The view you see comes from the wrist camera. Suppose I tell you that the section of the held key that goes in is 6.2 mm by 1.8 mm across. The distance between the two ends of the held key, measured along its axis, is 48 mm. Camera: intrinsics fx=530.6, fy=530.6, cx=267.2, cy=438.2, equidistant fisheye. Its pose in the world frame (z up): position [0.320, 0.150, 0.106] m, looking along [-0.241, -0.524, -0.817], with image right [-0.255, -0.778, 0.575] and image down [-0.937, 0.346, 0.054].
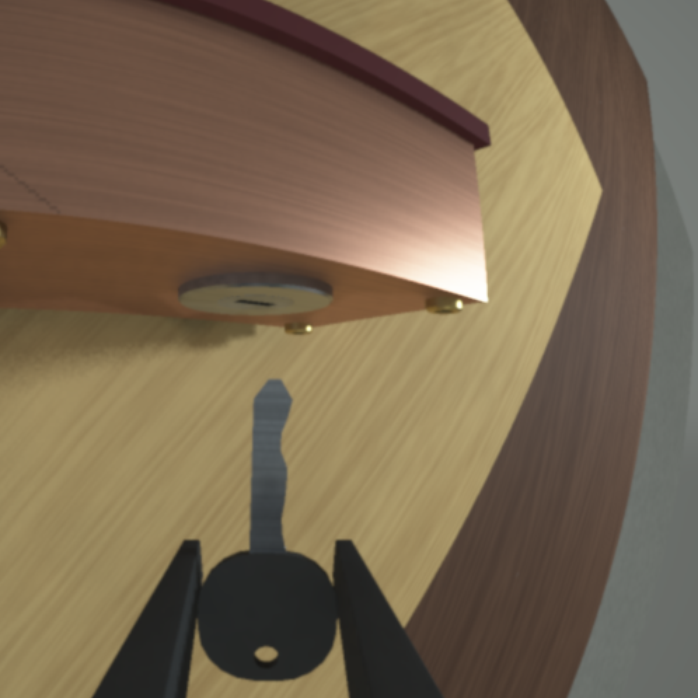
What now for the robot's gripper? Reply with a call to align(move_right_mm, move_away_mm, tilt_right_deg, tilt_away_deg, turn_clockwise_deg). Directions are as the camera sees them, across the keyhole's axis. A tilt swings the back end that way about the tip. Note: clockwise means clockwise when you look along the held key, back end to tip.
align(-3.0, 3.5, 2, 1, 35)

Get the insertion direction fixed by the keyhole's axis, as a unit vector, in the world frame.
[0.95, -0.31, 0.00]

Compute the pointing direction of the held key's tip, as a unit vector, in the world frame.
[0.94, -0.35, 0.00]

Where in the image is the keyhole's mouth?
(255, 302)

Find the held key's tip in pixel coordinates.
(274, 379)

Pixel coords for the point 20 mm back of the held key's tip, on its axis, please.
(270, 511)

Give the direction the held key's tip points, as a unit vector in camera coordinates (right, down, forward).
[0.03, -1.00, -0.04]

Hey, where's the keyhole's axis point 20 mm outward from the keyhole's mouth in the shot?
(255, 428)

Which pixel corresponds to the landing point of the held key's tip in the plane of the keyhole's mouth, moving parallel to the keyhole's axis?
(274, 298)

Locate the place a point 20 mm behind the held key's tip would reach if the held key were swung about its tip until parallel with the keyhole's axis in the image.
(274, 510)

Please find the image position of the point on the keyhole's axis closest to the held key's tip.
(255, 380)
